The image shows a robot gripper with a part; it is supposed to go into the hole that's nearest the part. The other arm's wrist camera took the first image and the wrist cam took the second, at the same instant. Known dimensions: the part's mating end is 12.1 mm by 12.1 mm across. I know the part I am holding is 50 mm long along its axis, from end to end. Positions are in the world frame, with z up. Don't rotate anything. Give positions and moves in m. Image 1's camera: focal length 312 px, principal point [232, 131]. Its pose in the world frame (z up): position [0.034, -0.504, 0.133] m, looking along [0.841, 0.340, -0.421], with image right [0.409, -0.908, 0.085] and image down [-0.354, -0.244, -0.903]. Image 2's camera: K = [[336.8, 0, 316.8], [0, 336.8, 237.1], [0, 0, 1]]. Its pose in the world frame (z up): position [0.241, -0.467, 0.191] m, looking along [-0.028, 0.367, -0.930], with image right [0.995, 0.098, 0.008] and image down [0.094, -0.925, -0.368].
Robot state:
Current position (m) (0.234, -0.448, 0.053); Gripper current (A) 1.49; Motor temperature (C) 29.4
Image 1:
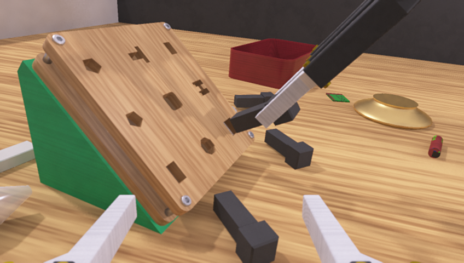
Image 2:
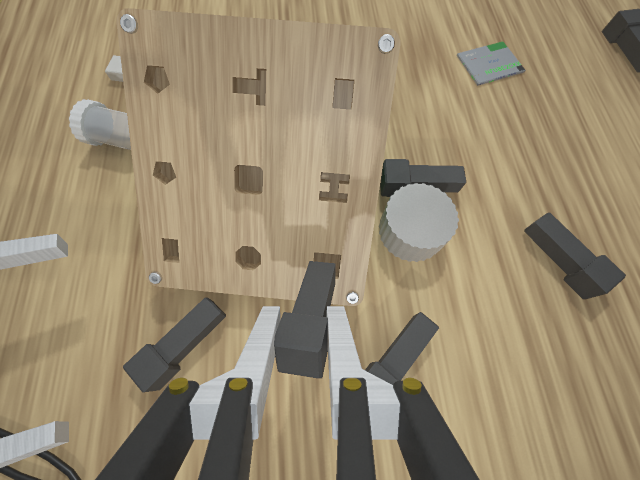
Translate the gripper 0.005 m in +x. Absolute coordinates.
(0.239, -0.448, 0.053)

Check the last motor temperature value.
29.4 C
